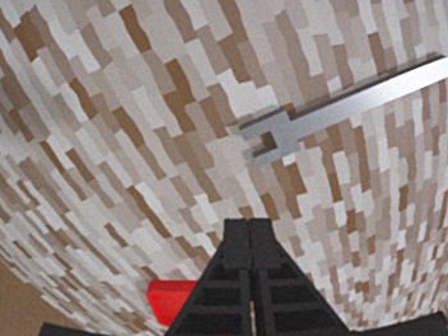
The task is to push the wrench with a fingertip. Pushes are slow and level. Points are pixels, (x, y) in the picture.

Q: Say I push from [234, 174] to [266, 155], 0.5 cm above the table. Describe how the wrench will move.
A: It slides along with almost no turn.

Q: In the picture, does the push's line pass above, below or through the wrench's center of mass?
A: Through it

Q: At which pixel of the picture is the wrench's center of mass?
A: [350, 103]
